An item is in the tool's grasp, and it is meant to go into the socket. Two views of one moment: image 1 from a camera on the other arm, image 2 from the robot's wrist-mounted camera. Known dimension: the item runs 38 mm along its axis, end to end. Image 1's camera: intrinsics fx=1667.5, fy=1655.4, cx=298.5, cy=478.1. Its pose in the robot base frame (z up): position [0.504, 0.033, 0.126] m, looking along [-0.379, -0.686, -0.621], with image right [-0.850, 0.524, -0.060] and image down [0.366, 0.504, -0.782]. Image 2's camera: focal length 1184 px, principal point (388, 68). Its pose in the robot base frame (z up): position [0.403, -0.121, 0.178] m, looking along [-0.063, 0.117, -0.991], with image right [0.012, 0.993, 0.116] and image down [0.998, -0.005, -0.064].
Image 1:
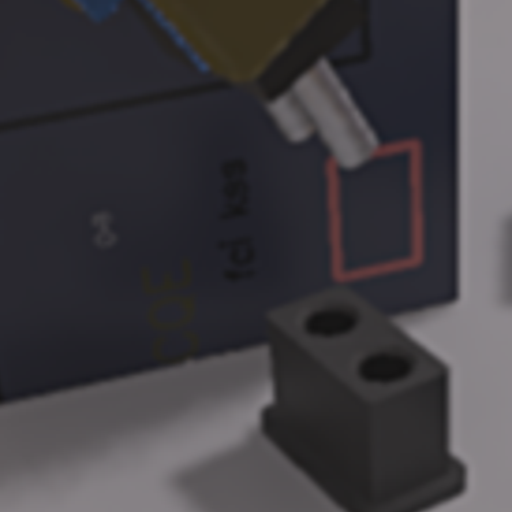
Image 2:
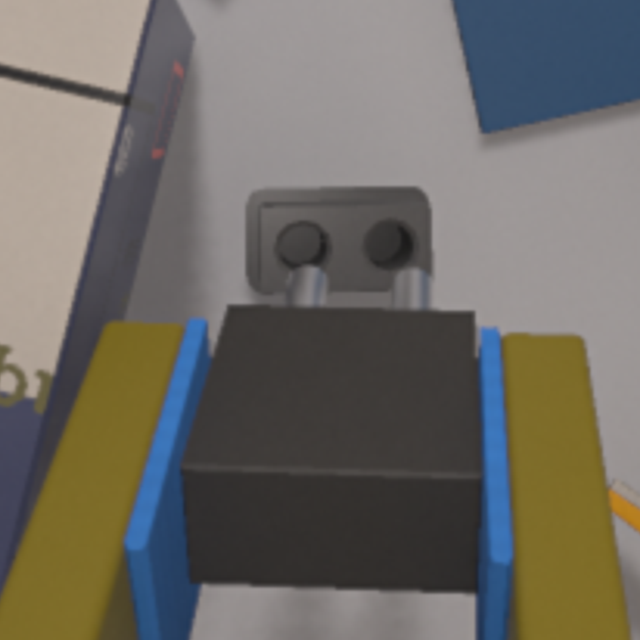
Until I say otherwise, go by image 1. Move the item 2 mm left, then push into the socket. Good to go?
Not yet. That move goes the wrong way. Tilt the item's back end 27° right and 6° to the far side, pivoting on its tip. Shift the item 2 mm right. Then slide it straight in.
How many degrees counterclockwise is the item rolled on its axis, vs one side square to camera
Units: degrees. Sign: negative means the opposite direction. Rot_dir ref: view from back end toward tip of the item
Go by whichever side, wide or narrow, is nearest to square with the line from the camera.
16
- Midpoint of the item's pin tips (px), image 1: (329, 139)
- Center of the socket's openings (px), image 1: (355, 340)
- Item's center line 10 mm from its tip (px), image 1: (283, 69)
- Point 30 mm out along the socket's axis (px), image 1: (344, 111)
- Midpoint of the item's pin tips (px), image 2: (360, 284)
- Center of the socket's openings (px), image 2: (347, 248)
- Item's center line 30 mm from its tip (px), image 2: (339, 464)
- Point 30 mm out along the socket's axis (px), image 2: (369, 272)
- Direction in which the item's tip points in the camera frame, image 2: [0.04, -0.37, 0.93]
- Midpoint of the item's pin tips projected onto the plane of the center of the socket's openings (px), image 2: (342, 261)
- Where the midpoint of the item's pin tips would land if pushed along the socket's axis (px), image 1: (340, 343)
